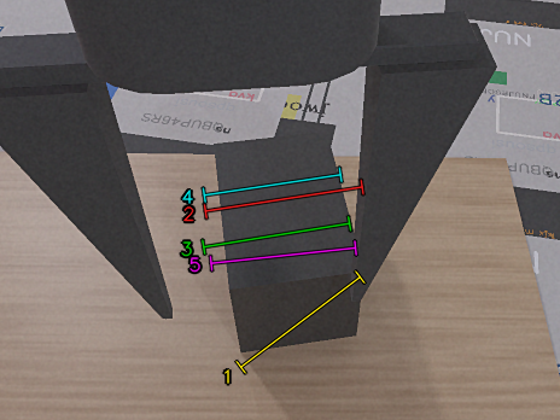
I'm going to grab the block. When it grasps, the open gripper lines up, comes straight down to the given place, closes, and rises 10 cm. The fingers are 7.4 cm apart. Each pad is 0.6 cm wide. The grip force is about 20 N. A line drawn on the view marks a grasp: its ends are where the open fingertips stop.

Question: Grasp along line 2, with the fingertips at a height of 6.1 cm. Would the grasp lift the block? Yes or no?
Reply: No
